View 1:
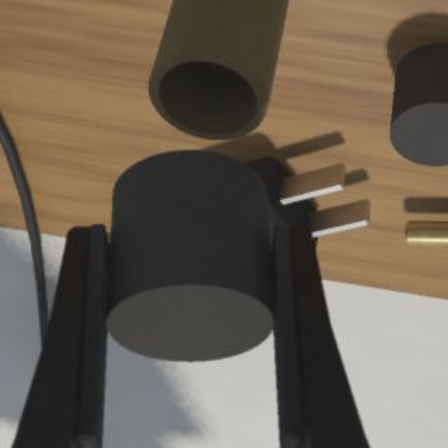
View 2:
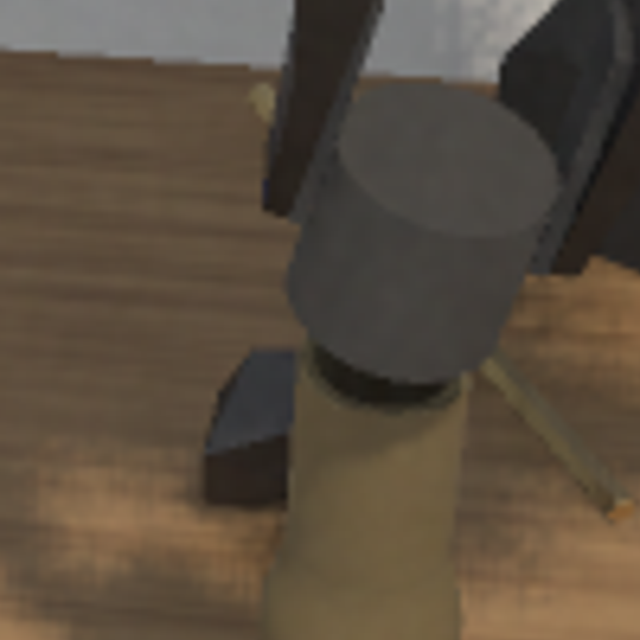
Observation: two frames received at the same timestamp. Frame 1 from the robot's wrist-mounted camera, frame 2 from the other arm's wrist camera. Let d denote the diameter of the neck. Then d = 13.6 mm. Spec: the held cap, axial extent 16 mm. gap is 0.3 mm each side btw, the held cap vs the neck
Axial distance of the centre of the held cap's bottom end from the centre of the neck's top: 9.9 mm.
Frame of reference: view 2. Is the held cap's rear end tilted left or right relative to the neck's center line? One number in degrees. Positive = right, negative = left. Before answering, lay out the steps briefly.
Leading end at x=391, y=305
10 mm back along its center line: x=425, y=215
If it were straight, that would be at x=400, y=206
The difference has a component of 25.9 px right
At about 13.46 px/mm, that's 25.9 / 13.46 = 1.9 mm
Its rear end leans asin(1.9 / 10) = 11° that way, so its leading end points left
=> 11

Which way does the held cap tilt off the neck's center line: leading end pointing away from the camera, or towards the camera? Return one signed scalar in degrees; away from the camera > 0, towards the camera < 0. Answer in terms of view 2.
3

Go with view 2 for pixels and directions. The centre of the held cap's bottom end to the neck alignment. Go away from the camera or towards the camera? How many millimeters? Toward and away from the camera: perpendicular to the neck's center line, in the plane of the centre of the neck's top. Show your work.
View 2: leading end at x=391, y=305, neck at x=384, y=360
View 1: leading end at x=190, y=195, neck at x=207, y=99
Let g be the gap along the axis, d the offset away from view 2's camera, and s the offset to the right in view 2
s ≈ 0.2 mm
In view 2 it looks 4.3 mm out along the axis: 0.76 g + 0.65 d = 4.3
In view 1 it looks 10.6 mm out along the axis: 0.72 g - 0.69 d - 0.07 s = 10.6
Solving: g = 9.9 mm, d = -5.0 mm
=> Away, 5.0 mm
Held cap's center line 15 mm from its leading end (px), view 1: x=190, y=316
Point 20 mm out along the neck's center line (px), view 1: x=172, y=242
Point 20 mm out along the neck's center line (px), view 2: x=402, y=166
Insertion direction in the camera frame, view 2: [0.08, 0.81, 0.58]
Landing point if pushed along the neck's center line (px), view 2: x=382, y=401
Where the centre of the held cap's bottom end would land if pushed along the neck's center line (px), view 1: x=206, y=129
